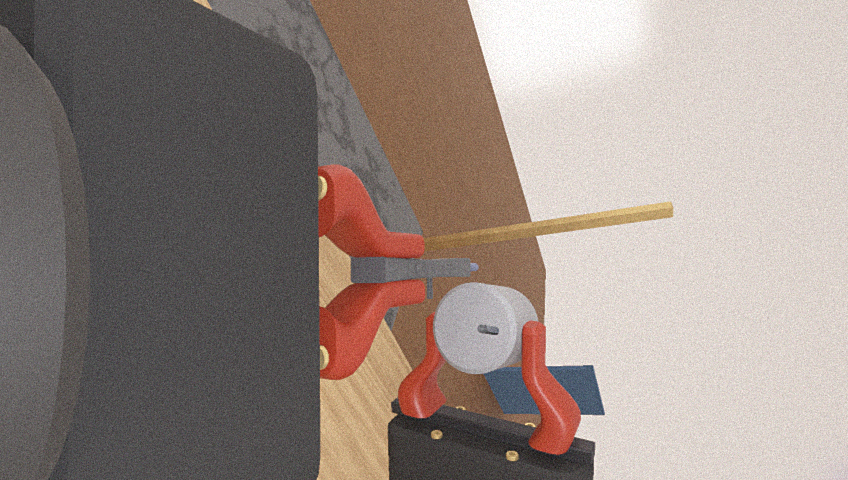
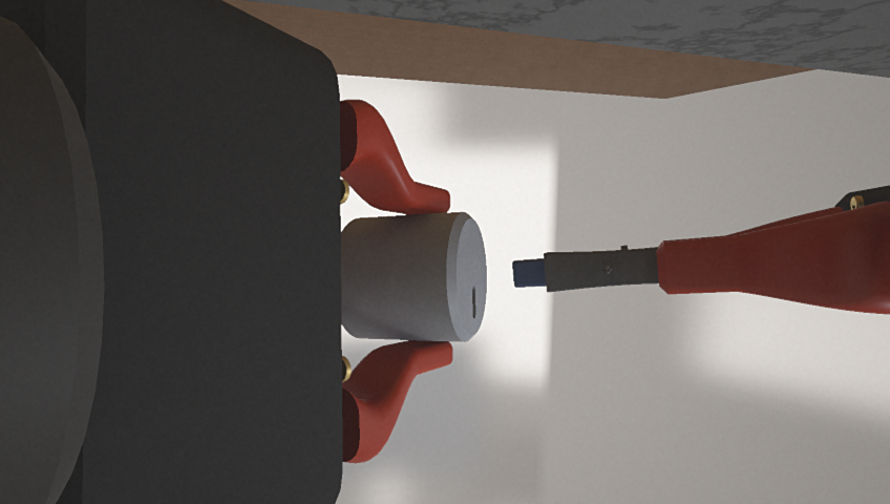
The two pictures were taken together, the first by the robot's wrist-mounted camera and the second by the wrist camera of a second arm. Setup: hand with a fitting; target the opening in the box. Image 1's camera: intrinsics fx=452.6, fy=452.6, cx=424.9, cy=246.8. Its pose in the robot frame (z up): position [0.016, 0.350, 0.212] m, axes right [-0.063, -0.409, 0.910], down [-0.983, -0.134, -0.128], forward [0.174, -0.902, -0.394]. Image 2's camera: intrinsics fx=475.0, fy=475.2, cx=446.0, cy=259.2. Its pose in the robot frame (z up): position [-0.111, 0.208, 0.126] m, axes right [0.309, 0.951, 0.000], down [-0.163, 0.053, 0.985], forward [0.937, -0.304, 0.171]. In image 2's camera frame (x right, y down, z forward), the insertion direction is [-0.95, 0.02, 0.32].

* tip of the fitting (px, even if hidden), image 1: (468, 267)
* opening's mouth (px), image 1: (488, 329)
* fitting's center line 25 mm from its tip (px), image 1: (435, 268)
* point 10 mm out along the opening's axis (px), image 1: (478, 330)
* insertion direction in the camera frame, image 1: [0.48, 0.12, 0.87]
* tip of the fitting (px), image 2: (514, 274)
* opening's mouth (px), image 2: (474, 302)
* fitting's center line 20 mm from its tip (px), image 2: (577, 270)
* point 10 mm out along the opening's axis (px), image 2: (509, 302)
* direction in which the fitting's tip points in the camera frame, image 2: [-0.91, 0.07, 0.41]
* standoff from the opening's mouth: 7.1 mm
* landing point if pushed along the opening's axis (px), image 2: (492, 274)
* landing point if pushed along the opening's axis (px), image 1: (475, 268)

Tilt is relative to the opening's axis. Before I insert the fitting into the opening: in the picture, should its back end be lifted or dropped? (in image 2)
Dropped

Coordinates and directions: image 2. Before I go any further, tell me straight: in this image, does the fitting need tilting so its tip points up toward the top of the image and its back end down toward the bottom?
Yes

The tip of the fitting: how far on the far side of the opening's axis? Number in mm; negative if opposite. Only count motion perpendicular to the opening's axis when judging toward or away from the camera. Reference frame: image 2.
23.3

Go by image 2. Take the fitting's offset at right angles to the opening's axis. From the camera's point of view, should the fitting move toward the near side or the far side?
Toward the near side.

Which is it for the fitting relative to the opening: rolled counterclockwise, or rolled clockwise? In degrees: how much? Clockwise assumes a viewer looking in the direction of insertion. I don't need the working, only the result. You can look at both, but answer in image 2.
4.7° counterclockwise

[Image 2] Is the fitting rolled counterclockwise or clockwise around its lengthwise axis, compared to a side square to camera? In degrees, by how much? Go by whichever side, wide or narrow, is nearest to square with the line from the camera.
4.2° counterclockwise

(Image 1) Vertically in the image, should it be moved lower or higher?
Lower

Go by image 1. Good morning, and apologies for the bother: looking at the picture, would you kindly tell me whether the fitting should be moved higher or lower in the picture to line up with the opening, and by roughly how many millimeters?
Lower, by 23.8 mm
